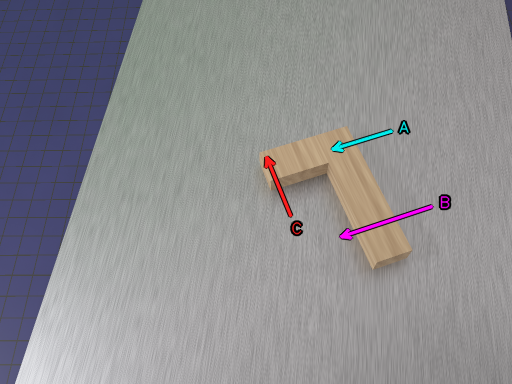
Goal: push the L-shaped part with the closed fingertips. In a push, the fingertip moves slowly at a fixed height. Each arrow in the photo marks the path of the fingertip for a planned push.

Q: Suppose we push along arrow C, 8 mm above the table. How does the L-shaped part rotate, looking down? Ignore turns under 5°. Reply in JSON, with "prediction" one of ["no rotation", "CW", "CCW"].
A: {"prediction": "CW"}
